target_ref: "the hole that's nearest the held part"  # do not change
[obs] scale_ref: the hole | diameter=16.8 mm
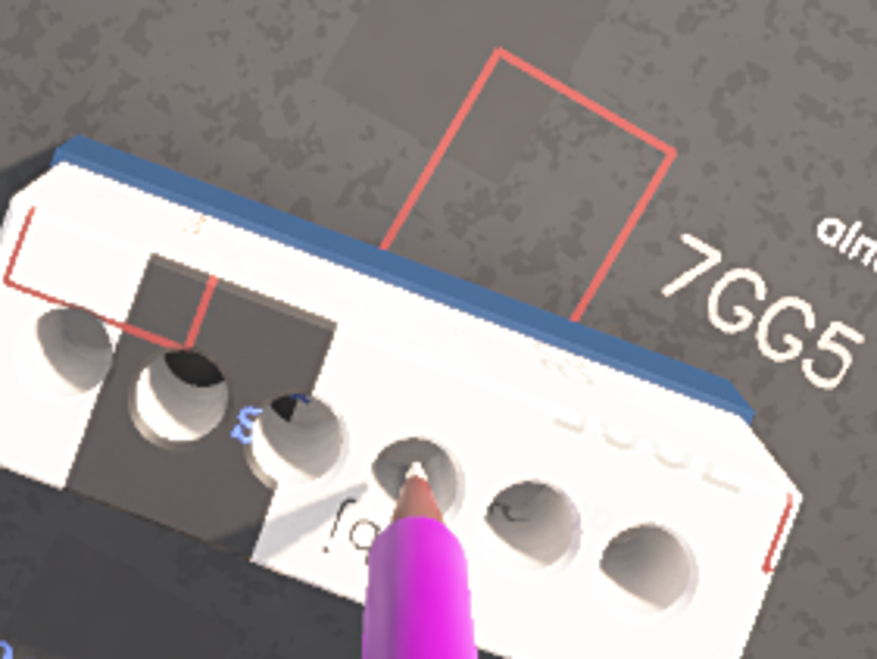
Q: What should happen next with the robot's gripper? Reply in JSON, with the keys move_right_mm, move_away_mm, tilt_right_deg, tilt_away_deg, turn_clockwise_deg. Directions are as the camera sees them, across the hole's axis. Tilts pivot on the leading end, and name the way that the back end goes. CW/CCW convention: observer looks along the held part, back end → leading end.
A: {"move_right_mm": -0.8, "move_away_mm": 4.4, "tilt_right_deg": 2, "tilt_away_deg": 1, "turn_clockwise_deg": 0}
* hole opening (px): (413, 486)
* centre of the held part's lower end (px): (415, 466)
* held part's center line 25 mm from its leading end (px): (417, 536)
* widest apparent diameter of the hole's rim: 91 px
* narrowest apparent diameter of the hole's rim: 90 px
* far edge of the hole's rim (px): (416, 531)
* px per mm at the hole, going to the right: 5.4
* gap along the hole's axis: 1.7 mm
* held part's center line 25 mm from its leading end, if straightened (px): (421, 538)
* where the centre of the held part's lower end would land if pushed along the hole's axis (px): (415, 462)
